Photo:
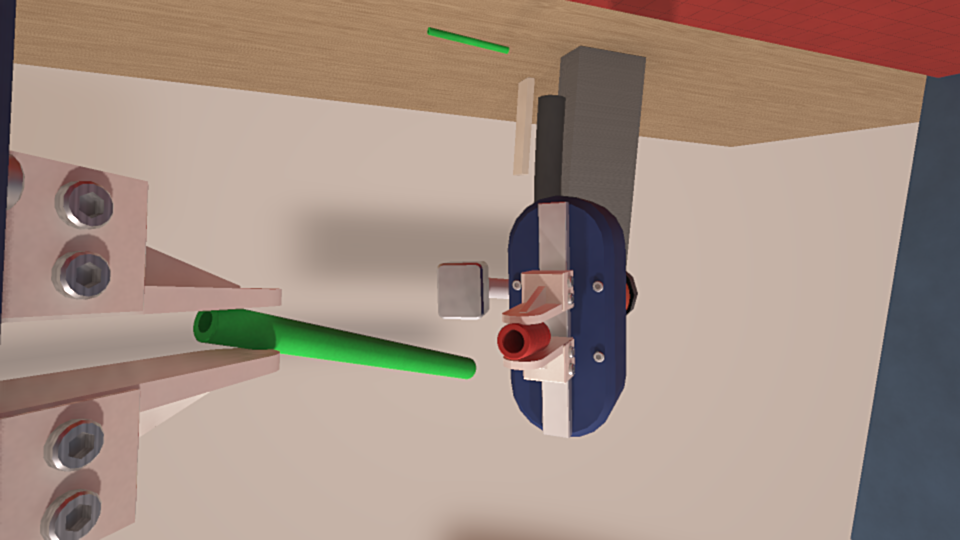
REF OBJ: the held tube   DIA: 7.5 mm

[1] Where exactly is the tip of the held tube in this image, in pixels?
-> [467, 368]
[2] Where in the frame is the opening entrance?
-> [513, 341]
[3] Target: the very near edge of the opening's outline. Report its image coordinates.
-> [523, 338]
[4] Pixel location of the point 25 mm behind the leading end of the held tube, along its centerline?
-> [425, 360]
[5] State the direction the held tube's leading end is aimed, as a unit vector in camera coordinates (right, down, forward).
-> [0.48, 0.26, 0.84]
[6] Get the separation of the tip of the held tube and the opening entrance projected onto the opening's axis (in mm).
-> 22.6
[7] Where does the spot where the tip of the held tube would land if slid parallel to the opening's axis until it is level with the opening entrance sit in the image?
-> [493, 359]
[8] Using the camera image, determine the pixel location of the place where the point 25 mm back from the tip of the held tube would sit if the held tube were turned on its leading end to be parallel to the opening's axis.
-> [429, 380]
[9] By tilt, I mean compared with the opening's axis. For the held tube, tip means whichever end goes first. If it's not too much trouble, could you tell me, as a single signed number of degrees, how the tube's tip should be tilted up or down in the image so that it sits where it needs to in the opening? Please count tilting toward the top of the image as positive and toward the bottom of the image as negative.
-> +14°
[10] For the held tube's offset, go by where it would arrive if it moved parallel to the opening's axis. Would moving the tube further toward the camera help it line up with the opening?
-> Yes
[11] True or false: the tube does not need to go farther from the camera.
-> True
